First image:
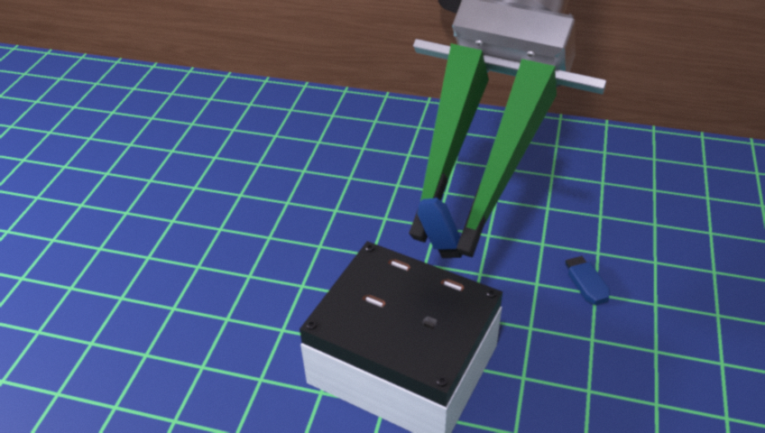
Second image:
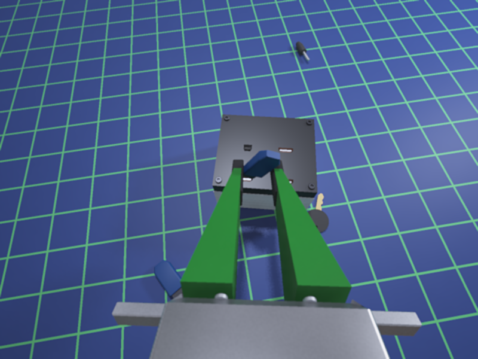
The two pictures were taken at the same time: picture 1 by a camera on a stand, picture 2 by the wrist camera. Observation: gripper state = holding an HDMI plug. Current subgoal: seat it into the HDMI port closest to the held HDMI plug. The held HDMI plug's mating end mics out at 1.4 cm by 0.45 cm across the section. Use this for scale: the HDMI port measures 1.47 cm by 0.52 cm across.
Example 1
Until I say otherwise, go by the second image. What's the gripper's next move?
Swing the HDMI plug's top 25° left and 2° to the far side, pivoting on its tip. Turn it 3° clockwise, as seen from its top. Move the HDMI plug 3 mm left and 6 mm to the far side. Then guide it straight in.
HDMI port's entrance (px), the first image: (452, 284)
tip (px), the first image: (452, 256)
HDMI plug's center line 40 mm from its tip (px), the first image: (429, 205)
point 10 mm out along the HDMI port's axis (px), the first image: (453, 273)
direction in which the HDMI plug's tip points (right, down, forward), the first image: [0.39, 0.79, 0.47]
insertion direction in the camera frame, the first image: [0.02, 0.72, 0.69]
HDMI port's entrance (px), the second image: (245, 178)
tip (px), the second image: (248, 175)
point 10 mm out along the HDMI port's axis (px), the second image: (245, 174)
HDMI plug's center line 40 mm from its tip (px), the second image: (271, 156)
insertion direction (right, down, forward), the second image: [0.03, 0.42, 0.91]
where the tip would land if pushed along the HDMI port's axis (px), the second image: (248, 184)
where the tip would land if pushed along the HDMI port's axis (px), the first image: (451, 276)

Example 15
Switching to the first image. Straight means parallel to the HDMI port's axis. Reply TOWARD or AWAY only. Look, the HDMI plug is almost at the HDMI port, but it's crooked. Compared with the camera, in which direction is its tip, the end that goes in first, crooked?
TOWARD

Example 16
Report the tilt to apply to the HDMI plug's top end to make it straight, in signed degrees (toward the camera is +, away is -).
+10°
